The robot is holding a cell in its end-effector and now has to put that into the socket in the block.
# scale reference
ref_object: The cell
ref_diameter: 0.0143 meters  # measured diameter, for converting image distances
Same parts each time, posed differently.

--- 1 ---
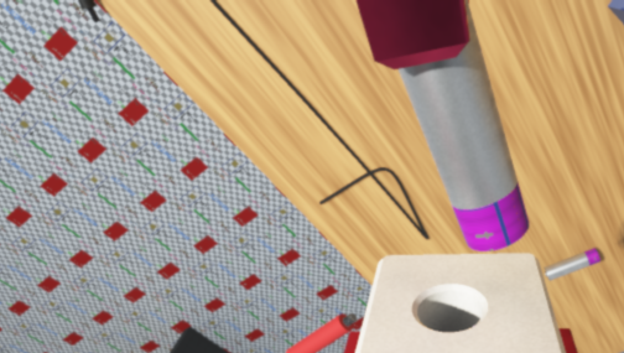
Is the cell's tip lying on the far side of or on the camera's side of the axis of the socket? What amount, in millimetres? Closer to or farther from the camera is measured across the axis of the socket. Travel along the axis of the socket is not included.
Far side, 9 mm
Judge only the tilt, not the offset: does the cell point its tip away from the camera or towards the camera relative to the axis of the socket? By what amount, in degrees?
Away, 1°
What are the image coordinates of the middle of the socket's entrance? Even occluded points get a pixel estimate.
[449, 306]
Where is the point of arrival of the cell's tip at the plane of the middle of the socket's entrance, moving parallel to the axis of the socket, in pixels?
[495, 283]

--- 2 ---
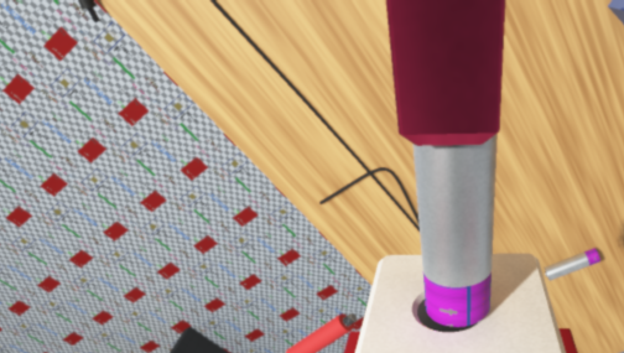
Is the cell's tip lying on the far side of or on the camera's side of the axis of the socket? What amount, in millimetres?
Camera's side, 1 mm
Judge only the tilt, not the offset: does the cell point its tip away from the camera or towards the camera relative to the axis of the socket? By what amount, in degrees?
0°
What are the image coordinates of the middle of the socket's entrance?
[449, 306]
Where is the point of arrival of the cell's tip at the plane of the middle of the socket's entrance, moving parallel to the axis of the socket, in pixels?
[457, 308]

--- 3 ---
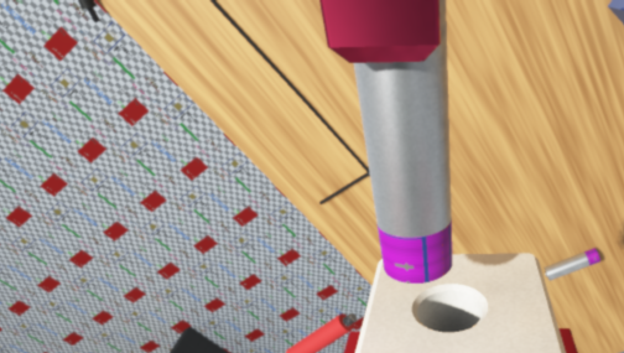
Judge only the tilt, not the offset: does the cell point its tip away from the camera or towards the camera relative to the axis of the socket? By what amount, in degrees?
0°
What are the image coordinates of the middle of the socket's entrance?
[449, 306]
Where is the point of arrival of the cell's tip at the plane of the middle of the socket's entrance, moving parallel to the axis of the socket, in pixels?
[421, 307]

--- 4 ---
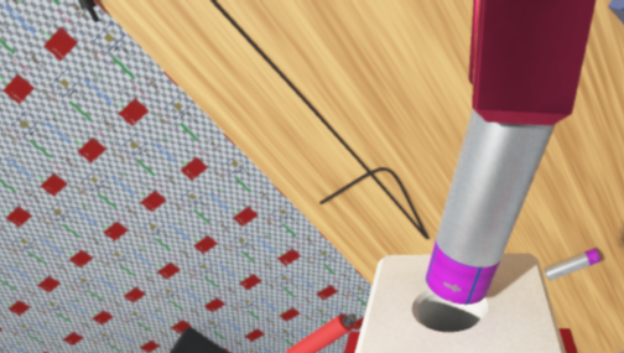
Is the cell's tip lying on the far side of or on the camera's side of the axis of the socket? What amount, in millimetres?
Far side, 3 mm
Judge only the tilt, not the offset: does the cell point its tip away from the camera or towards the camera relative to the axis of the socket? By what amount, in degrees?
Away, 2°
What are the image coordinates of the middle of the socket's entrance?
[449, 306]
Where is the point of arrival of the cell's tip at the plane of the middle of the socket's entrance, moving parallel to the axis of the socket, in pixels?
[456, 298]

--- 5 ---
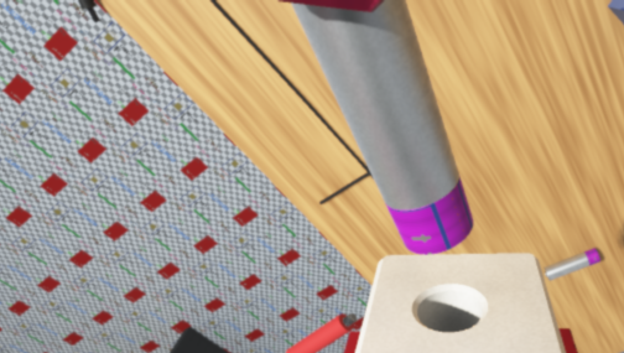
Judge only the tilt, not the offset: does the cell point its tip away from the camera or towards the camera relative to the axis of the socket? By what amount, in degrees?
Away, 7°
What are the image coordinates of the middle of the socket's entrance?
[449, 306]
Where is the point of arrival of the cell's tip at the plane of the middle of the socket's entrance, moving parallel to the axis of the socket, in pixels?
[442, 306]

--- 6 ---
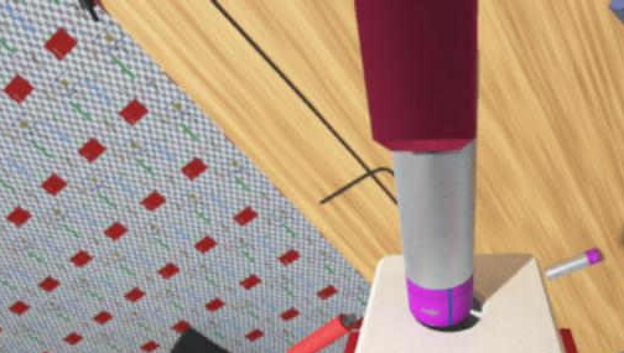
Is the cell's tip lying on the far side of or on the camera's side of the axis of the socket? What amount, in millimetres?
0 mm
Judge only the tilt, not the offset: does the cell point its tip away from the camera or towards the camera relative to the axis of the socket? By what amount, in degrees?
Away, 4°
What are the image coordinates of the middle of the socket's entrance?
[449, 306]
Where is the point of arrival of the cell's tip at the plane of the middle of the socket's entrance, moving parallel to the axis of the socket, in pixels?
[441, 306]

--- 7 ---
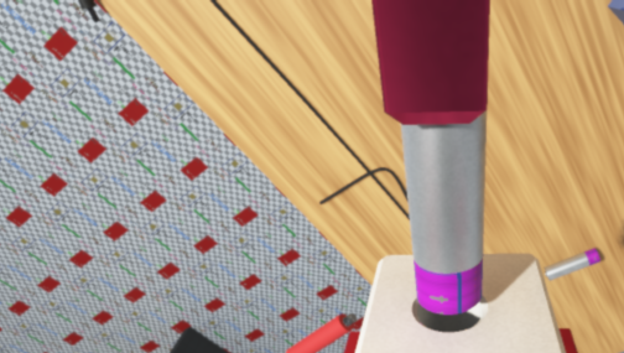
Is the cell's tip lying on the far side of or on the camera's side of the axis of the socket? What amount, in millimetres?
0 mm
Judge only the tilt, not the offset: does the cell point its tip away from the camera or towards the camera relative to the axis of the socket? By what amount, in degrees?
0°
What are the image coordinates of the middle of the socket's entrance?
[449, 306]
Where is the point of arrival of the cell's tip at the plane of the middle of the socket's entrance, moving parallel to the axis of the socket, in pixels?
[449, 306]

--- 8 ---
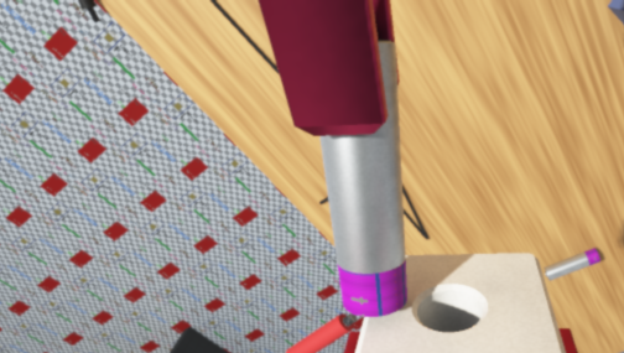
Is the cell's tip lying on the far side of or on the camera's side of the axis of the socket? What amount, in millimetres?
Far side, 3 mm
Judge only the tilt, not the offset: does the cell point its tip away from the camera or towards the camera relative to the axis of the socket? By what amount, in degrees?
Towards, 7°
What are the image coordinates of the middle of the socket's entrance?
[449, 306]
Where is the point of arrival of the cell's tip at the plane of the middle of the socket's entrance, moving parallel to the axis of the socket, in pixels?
[376, 305]
